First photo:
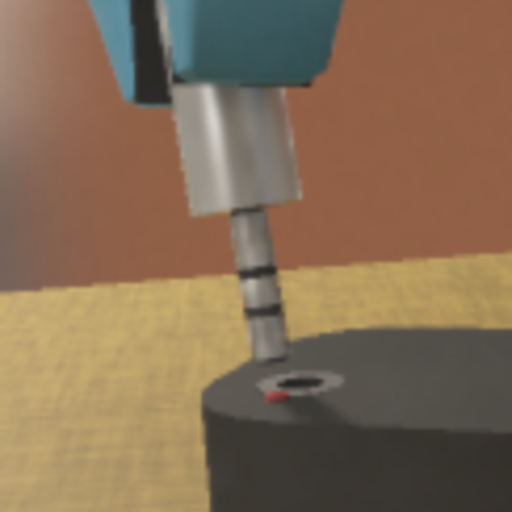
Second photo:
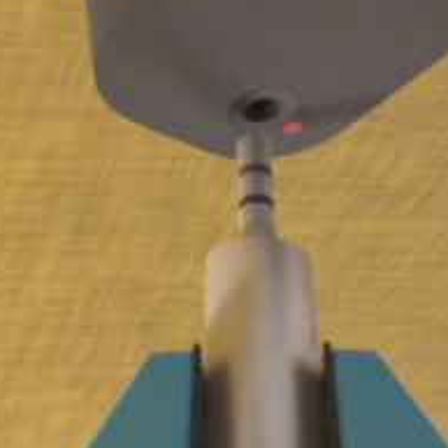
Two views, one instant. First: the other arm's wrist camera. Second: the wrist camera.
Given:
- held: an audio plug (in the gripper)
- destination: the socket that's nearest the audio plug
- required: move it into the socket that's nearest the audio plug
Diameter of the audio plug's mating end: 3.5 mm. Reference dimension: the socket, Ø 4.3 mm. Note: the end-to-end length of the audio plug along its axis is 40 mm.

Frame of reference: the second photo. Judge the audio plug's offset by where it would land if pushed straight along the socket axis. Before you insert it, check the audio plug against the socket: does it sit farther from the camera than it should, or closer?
Farther

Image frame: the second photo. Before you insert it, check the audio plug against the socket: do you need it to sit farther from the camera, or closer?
Closer

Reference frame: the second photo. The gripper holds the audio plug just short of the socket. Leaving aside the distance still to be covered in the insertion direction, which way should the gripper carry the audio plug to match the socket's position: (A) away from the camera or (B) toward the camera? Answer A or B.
B

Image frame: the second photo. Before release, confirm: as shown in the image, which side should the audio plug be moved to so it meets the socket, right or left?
Right

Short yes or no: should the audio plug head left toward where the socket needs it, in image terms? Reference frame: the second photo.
No

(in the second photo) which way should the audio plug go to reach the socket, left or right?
right

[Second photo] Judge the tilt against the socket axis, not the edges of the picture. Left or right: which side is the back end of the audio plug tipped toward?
Left

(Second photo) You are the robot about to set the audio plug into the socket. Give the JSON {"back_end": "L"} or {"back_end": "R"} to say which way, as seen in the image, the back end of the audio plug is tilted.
{"back_end": "L"}
